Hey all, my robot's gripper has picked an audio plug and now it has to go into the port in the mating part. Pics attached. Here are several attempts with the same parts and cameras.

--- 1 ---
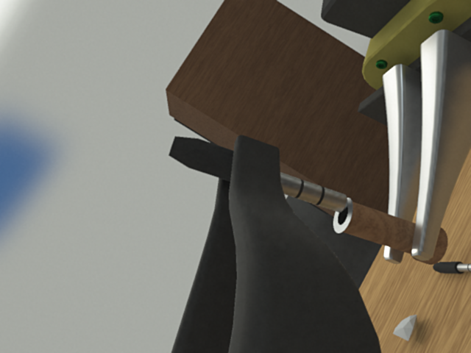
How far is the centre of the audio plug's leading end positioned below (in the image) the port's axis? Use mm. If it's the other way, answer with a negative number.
-3.6
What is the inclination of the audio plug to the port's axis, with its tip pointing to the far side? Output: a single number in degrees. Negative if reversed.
0
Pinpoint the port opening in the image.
x=342, y=215
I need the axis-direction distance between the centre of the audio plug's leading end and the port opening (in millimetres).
1.0 mm

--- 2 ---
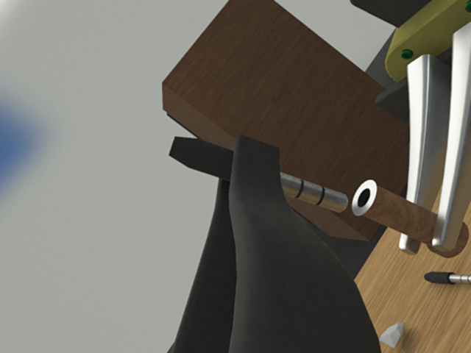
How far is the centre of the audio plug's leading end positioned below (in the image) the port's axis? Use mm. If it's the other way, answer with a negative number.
+4.6
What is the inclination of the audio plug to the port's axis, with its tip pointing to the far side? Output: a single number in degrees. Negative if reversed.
-1
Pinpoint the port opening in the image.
x=363, y=197
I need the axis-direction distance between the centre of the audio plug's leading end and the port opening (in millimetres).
2.1 mm

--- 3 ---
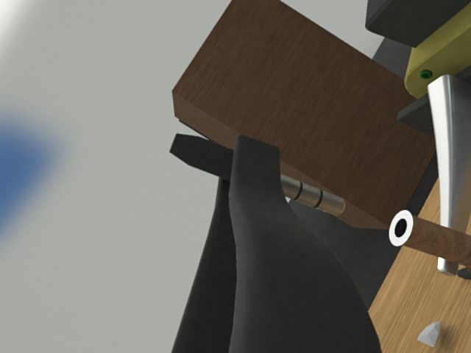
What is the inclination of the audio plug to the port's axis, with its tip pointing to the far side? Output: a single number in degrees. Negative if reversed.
+2
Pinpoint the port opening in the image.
x=400, y=228
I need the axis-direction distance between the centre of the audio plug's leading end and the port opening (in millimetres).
20.4 mm

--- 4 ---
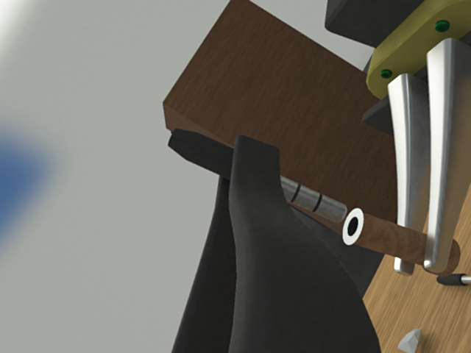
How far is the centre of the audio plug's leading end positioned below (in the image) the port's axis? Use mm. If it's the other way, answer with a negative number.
-2.5
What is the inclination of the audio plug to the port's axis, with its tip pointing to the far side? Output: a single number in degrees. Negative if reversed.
-10
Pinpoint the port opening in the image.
x=352, y=226
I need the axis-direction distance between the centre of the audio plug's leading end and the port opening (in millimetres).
5.5 mm
